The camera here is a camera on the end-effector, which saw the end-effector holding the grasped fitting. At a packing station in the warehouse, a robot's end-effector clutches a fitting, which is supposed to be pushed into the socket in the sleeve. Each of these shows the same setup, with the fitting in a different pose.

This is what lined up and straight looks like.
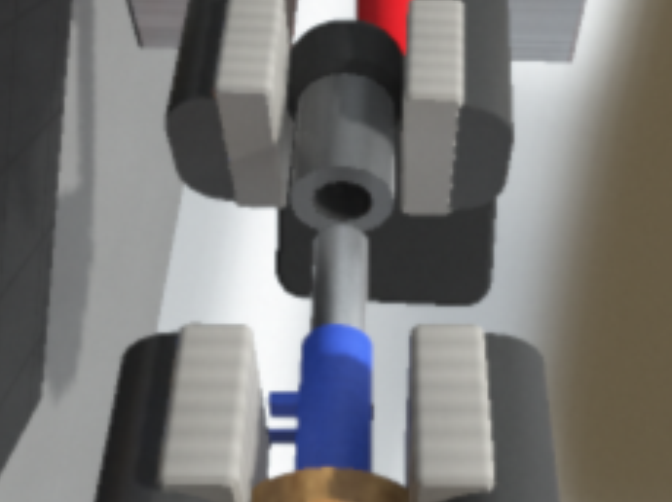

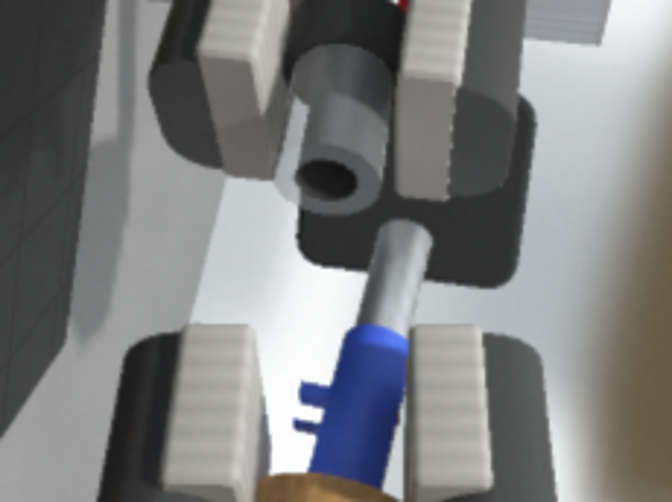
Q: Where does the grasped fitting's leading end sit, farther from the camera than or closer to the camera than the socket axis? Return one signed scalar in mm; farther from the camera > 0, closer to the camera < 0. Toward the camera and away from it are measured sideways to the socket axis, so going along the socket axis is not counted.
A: 4
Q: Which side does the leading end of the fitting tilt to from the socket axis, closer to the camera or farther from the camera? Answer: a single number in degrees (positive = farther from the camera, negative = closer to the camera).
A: -3.2
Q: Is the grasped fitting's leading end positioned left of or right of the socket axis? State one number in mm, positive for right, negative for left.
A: 9
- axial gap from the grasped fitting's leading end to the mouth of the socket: 2 mm

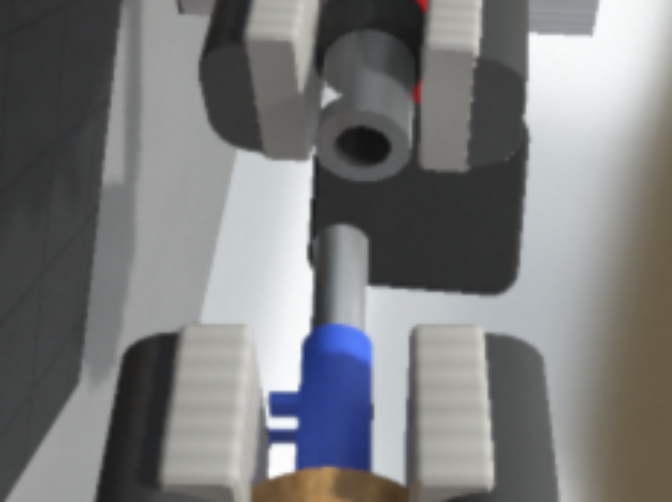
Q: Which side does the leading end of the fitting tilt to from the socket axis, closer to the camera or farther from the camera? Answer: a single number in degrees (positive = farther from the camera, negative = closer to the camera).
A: -1.6
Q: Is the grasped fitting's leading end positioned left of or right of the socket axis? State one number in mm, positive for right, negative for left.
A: -1
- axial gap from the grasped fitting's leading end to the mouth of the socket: 15 mm

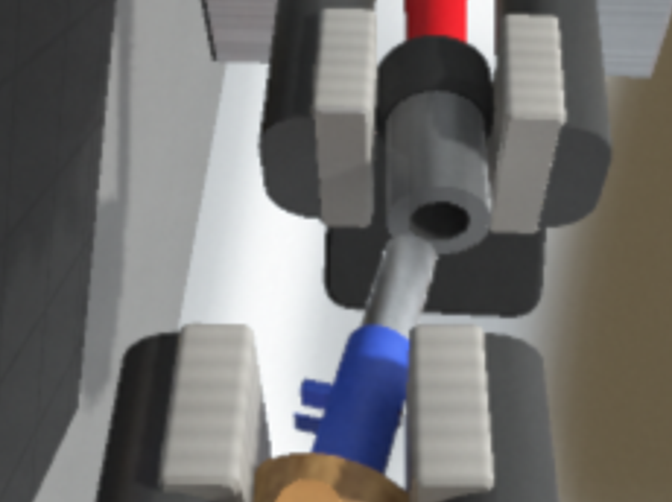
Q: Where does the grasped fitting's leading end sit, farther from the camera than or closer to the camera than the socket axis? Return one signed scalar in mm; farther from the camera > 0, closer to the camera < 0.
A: 1
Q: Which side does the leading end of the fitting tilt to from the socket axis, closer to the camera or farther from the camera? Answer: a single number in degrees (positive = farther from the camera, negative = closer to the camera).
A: 4.0
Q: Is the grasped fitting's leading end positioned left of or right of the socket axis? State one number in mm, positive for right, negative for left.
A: -3
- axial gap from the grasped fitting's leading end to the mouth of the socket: 3 mm

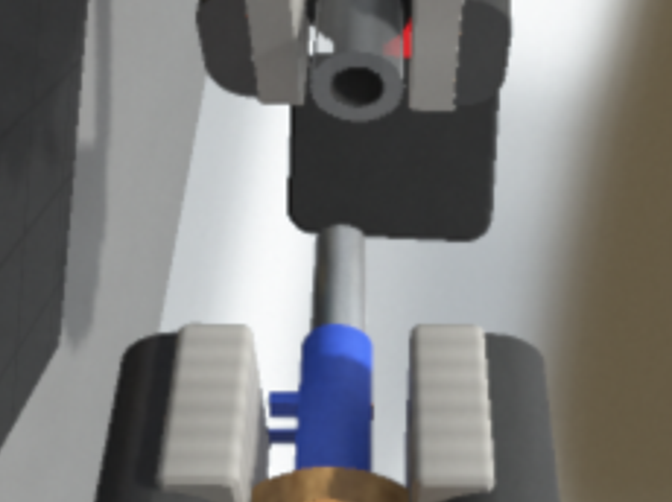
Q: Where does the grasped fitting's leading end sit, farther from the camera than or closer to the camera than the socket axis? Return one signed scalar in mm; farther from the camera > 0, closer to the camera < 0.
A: 0
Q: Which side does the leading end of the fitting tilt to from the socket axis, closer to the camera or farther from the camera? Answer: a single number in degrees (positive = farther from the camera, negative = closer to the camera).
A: 0.0
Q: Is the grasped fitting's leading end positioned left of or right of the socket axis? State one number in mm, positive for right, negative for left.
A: -1
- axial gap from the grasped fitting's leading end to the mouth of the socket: 24 mm

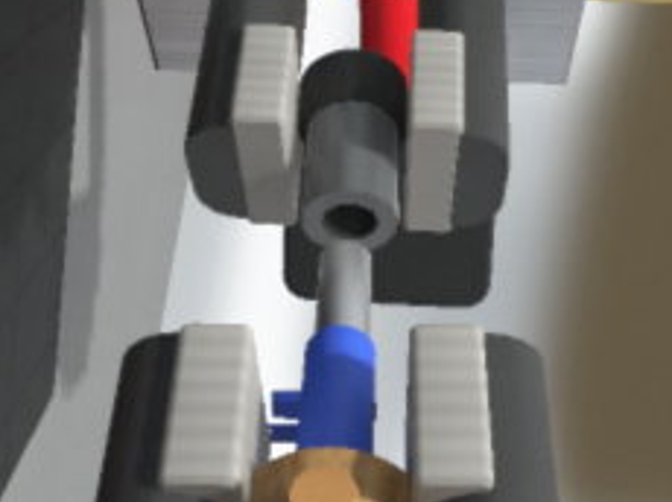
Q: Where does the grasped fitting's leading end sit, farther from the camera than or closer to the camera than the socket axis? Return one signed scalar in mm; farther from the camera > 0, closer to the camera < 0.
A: -5
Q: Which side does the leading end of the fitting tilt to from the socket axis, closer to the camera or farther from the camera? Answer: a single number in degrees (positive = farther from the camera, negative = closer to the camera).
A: 8.5
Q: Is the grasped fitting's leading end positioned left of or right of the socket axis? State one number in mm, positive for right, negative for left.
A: 0
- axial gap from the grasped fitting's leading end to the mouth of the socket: 9 mm

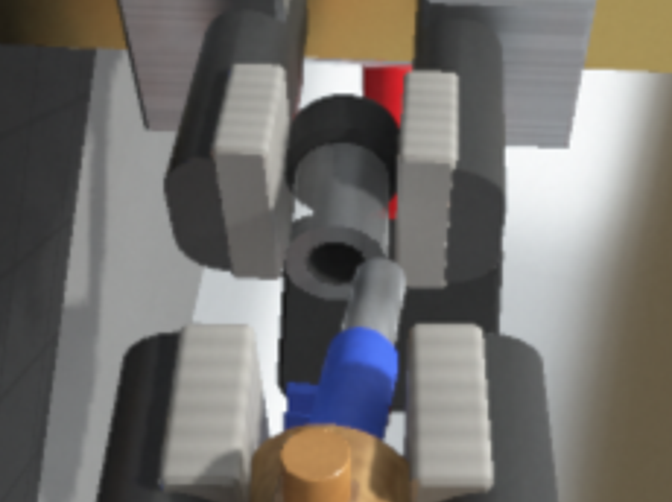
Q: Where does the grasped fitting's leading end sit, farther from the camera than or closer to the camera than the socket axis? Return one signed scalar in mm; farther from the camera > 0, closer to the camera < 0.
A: 0
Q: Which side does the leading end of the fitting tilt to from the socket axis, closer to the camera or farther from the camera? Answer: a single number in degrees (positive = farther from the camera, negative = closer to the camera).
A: 7.1
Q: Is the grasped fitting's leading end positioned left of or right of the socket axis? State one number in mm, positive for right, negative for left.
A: 5
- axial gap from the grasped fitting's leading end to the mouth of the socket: 2 mm

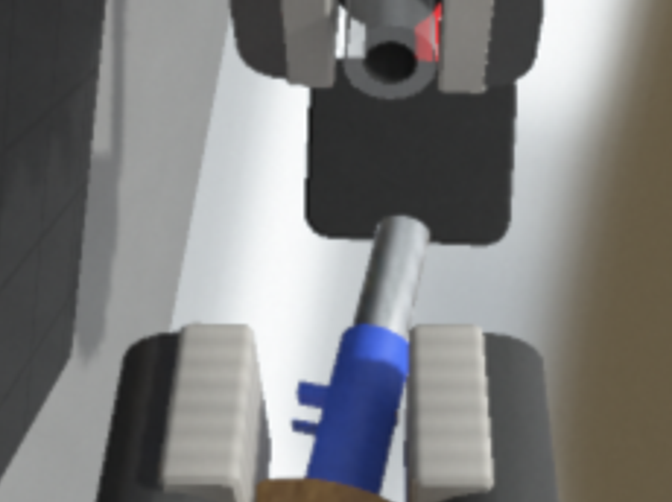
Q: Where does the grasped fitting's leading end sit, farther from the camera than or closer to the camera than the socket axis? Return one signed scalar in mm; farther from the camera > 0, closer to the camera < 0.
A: 1
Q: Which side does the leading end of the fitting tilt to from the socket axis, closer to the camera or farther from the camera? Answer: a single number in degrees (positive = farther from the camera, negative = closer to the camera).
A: -9.4
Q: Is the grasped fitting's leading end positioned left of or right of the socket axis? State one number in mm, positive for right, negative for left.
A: 1
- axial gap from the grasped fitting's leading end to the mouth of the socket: 27 mm
